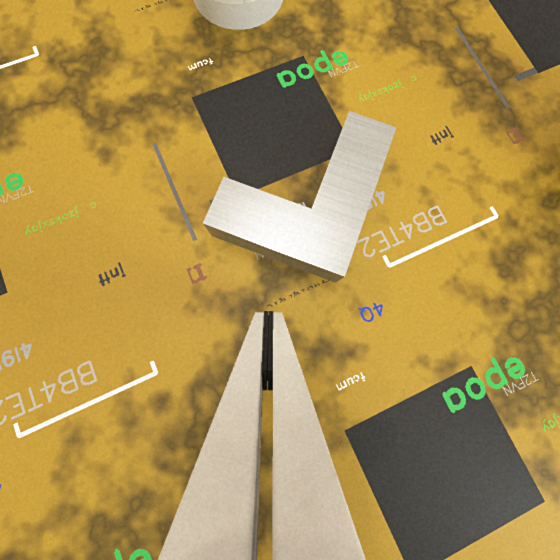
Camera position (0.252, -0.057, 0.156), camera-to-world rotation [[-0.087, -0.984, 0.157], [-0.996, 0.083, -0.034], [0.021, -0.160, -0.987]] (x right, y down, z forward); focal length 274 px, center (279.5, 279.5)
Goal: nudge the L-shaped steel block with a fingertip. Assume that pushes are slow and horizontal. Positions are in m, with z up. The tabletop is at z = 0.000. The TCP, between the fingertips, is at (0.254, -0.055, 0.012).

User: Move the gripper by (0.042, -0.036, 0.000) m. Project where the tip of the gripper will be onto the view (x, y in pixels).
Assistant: (327, 238)

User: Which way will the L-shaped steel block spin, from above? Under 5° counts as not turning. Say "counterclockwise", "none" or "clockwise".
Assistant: counterclockwise

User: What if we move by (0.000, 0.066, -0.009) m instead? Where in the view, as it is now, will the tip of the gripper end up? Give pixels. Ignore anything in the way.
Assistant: (148, 332)

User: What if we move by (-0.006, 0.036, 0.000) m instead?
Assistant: (199, 339)

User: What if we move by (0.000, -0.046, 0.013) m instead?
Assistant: (364, 312)

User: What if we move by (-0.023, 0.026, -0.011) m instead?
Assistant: (224, 367)
